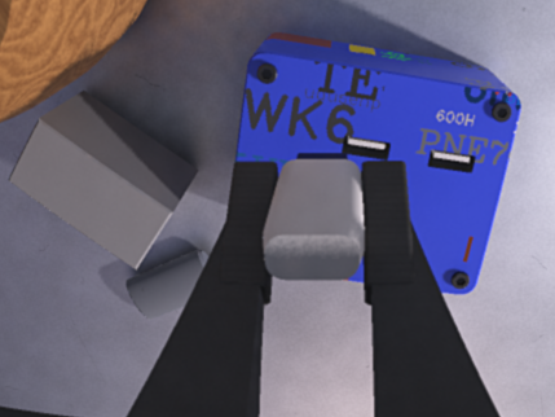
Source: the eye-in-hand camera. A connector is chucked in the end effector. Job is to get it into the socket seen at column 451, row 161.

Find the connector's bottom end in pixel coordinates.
(322,161)
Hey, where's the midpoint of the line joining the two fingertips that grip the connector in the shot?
(319,172)
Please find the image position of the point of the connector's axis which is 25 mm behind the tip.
(318,201)
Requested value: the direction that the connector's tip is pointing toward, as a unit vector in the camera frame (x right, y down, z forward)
[-0.02, -0.24, 0.97]
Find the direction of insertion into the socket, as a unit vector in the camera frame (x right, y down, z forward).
[-0.02, -0.24, 0.97]
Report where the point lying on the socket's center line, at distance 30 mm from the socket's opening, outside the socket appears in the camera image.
(471,204)
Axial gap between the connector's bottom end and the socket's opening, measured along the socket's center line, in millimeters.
15 mm
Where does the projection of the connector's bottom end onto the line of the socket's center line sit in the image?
(460,181)
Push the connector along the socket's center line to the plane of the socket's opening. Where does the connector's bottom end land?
(324,142)
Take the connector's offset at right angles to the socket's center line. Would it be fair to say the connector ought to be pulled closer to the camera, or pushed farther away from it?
pushed
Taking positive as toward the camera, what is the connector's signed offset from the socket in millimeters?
+12 mm
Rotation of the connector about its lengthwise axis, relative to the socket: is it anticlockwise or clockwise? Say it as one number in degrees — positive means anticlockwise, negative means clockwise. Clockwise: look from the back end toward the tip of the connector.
10
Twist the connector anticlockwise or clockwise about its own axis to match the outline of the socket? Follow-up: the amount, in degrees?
10 degrees clockwise
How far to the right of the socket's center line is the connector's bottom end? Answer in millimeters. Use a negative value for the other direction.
-32
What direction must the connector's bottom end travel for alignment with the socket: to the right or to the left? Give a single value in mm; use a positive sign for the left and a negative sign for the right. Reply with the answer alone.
-32
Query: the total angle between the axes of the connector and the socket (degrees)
0
